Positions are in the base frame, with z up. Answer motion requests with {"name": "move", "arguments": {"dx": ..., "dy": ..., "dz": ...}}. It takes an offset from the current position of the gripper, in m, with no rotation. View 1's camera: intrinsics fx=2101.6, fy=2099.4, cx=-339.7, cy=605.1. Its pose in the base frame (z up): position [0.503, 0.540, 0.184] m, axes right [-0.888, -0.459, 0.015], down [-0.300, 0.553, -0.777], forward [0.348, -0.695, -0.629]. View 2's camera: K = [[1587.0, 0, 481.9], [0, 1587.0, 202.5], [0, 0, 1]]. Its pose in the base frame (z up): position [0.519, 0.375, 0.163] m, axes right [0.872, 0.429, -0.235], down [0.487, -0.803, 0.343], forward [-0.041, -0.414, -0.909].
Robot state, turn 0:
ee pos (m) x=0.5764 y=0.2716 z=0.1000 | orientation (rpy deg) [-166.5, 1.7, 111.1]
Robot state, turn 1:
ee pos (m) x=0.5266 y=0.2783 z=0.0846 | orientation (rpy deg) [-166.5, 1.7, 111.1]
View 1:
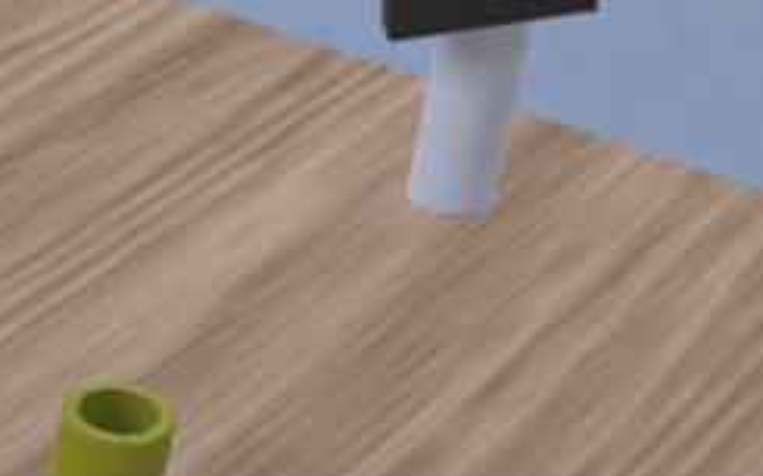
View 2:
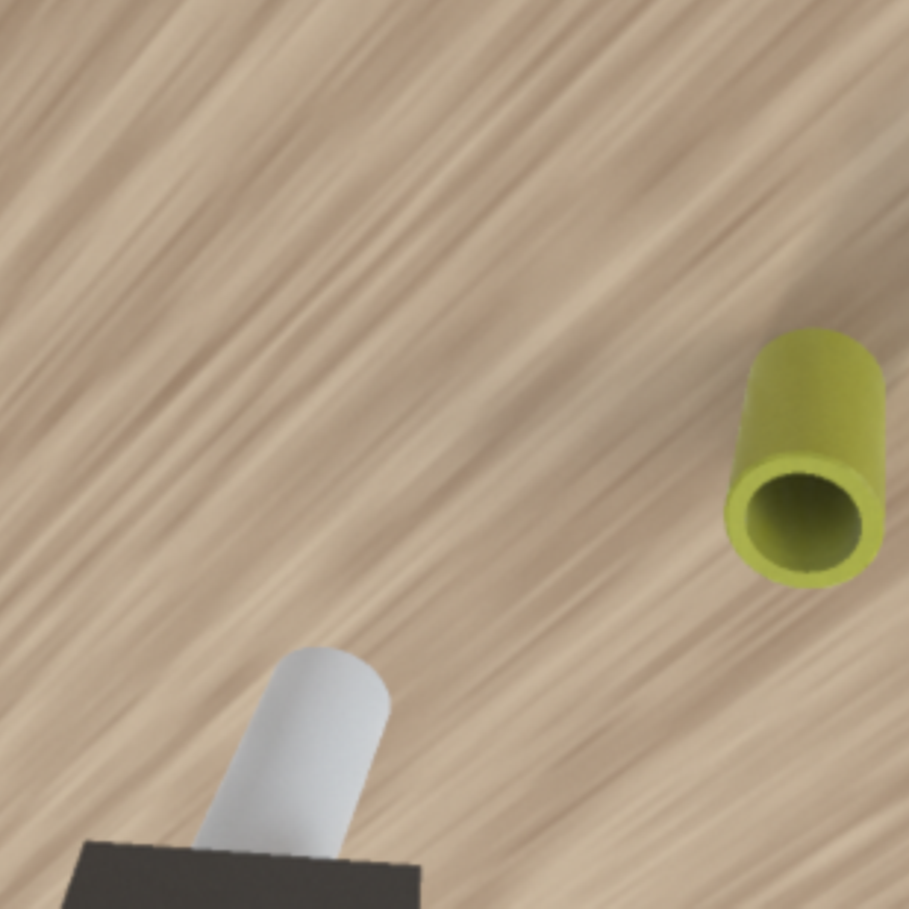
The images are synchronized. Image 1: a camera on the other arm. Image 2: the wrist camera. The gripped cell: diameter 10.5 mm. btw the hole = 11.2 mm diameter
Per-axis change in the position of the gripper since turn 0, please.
x=-0.0498 y=0.0067 z=-0.0154
